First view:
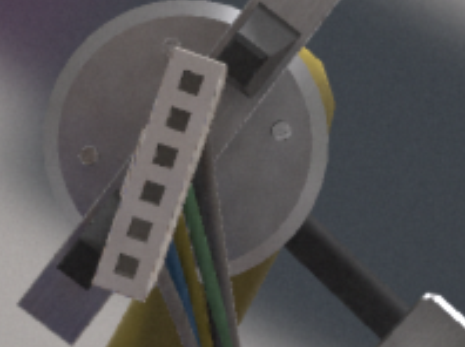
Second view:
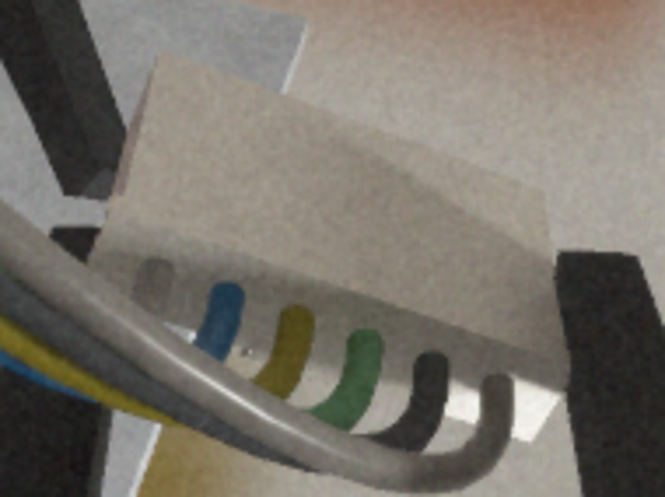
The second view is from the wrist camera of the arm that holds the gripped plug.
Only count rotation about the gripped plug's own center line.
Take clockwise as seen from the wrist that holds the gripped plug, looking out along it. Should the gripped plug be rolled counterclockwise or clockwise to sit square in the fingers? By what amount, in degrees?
Counterclockwise, 18°
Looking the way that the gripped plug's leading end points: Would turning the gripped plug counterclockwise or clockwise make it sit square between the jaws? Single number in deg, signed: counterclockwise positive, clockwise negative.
18
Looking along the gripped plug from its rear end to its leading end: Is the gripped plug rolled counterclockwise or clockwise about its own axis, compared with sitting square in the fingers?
Clockwise
